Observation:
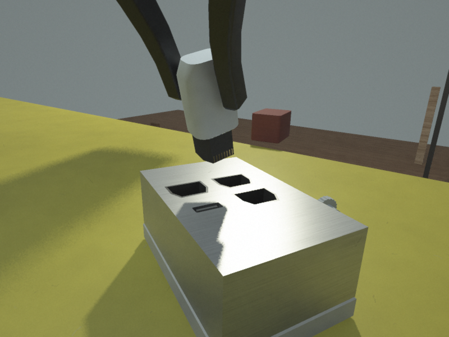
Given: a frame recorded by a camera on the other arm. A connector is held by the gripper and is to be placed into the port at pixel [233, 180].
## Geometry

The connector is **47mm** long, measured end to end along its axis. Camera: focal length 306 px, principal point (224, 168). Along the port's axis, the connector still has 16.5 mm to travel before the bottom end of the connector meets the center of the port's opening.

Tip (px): (216, 152)
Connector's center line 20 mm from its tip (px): (211, 116)
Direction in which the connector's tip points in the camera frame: [0.10, 0.77, 0.63]
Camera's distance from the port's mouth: 16.0 cm
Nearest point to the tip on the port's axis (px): (234, 150)
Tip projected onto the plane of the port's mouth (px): (216, 184)
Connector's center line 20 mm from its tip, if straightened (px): (217, 111)

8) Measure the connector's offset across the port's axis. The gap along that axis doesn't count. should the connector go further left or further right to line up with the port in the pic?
further right

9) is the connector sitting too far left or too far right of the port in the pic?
too far left

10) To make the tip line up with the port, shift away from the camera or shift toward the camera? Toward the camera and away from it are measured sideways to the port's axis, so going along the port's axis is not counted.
Away

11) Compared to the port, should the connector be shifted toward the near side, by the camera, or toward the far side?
Toward the far side, 4.9 mm.

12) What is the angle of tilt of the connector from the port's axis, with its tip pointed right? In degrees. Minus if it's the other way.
+6.2

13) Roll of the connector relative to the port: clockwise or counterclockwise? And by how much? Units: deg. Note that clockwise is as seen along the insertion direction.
2.7 deg counterclockwise

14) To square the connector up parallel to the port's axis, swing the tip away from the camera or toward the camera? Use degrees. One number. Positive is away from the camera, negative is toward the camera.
-20.0

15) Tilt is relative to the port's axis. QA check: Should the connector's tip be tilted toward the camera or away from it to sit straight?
The tip should be tilted 20.0° toward the camera.
